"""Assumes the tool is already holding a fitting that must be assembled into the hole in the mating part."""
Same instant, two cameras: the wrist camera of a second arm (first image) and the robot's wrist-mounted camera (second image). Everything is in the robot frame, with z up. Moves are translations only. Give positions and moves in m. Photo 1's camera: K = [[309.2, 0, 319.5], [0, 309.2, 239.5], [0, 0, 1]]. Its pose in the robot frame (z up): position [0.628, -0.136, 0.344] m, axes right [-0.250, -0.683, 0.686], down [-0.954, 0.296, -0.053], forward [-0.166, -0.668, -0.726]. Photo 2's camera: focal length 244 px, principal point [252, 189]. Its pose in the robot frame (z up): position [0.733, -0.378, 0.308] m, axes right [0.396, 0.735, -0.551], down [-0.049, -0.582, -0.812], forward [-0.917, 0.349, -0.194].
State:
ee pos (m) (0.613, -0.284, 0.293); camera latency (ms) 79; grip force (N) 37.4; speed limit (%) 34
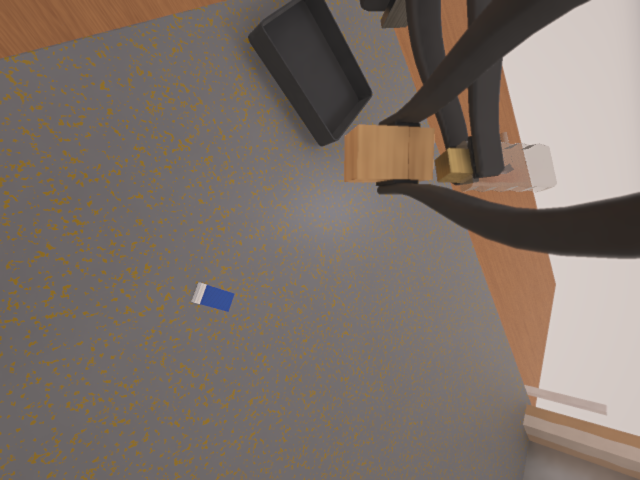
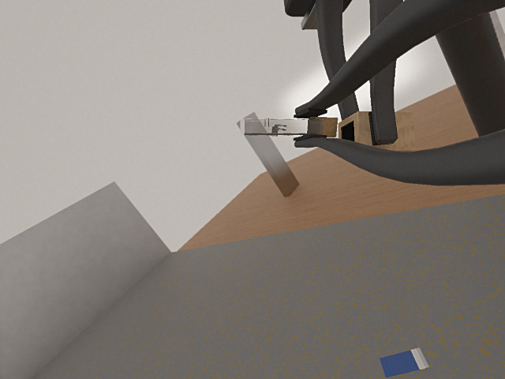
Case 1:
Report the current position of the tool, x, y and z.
(0.613, -0.284, 0.293)
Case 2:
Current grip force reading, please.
37.4 N
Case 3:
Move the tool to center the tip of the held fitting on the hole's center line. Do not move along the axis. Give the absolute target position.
(0.617, -0.288, 0.288)
